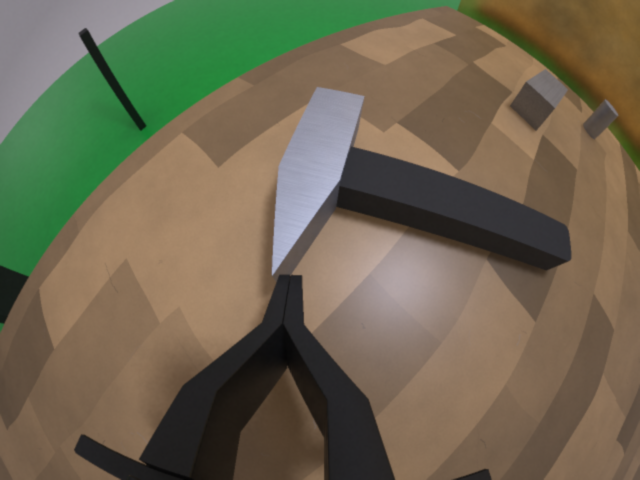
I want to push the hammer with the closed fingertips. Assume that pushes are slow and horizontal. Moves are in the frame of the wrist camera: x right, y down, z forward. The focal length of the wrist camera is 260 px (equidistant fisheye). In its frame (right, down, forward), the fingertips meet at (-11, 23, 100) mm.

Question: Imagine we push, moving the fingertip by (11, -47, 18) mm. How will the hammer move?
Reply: It slides, and turns clockwise by about 20° (seen from above).

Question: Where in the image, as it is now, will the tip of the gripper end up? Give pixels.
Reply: (319, 187)

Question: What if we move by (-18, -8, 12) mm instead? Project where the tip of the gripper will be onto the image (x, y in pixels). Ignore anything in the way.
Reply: (254, 273)

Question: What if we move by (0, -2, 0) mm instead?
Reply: (291, 293)
